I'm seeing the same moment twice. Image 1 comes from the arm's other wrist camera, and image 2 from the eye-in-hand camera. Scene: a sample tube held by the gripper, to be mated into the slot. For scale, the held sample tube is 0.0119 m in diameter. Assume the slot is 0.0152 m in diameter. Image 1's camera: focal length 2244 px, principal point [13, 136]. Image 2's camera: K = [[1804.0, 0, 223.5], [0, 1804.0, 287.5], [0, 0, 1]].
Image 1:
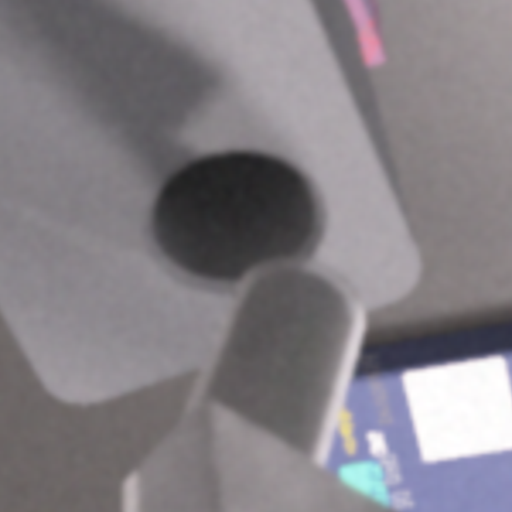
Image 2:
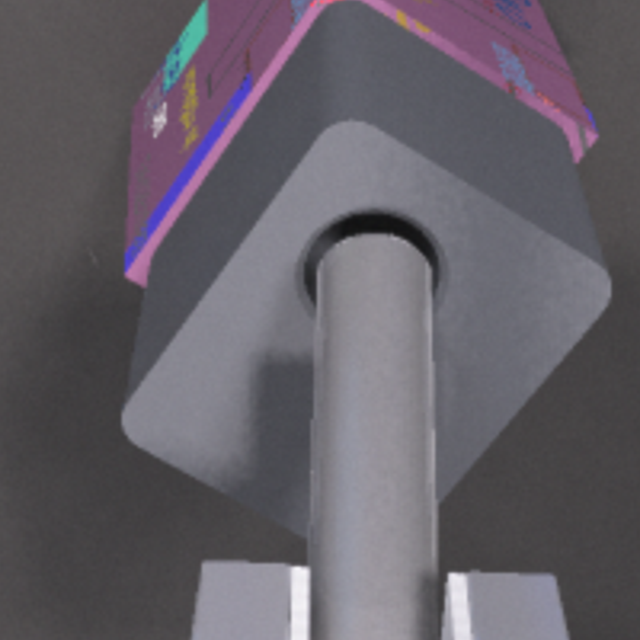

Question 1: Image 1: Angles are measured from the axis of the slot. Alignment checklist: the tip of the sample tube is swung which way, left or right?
right
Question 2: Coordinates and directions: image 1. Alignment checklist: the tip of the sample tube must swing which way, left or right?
left
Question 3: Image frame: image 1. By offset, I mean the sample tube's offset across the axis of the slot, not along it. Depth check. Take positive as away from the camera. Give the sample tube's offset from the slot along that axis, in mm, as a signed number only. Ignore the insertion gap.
+4
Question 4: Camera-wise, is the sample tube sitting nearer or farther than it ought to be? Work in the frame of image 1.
farther
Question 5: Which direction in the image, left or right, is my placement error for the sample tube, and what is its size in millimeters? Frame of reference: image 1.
Right, 4 mm
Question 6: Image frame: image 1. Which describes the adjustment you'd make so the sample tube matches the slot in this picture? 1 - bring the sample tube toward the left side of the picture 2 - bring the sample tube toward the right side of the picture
1
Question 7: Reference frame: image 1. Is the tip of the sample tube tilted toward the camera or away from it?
away
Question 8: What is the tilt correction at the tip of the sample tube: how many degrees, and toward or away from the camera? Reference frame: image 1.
16° toward the camera
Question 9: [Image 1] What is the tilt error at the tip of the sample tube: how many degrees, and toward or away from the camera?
16° away from the camera
